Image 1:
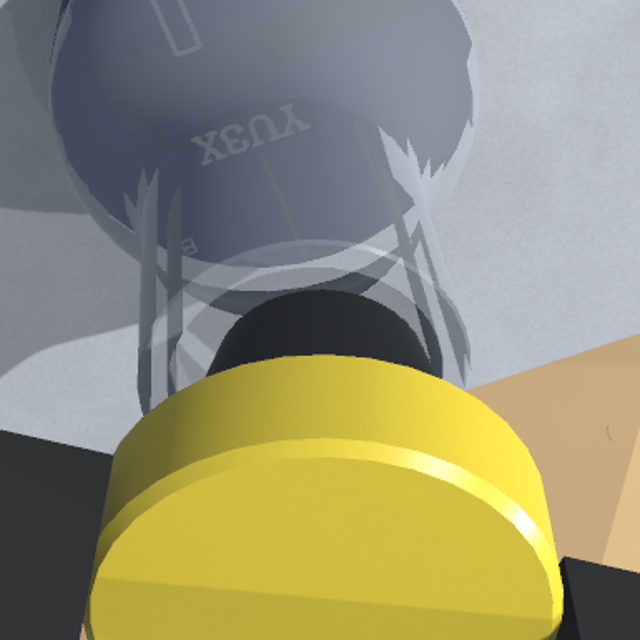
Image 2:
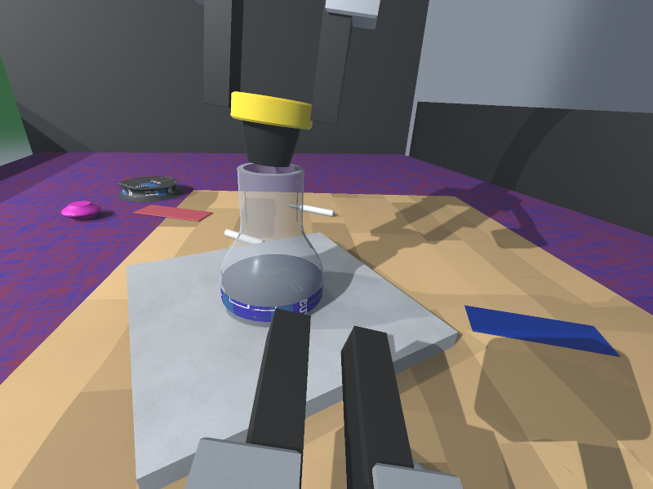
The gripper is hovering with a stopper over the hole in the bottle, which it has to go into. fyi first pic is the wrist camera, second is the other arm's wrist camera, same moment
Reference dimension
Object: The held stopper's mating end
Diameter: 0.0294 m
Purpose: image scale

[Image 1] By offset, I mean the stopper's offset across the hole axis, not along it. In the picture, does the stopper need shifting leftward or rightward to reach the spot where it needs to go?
It needs shifting leftward.

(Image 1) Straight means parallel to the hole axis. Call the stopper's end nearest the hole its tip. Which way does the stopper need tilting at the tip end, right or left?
Left

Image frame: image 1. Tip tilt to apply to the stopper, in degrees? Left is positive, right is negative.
+6°

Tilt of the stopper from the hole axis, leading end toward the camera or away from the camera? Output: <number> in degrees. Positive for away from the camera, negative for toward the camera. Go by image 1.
-1

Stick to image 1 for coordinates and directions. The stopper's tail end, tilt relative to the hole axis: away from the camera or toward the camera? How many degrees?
1 degree away

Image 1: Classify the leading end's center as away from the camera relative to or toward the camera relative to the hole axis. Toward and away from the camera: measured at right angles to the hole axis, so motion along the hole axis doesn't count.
Toward

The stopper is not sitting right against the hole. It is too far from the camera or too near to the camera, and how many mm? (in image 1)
Too near to the camera, by 3.5 mm.
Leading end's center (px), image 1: [321, 374]
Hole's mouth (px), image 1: [306, 381]
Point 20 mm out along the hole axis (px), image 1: [325, 515]
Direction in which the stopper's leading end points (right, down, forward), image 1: [0.00, -0.54, 0.84]
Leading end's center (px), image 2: [268, 162]
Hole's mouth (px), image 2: [271, 167]
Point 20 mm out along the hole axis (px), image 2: [270, 129]
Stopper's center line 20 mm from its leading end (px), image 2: [272, 123]
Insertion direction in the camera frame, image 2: [-0.06, 0.91, 0.42]
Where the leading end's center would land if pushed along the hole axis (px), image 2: [269, 169]
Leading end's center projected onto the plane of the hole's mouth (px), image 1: [318, 354]

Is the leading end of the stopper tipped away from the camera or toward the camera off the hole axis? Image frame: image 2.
Toward

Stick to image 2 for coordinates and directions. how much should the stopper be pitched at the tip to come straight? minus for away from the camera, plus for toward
-2°
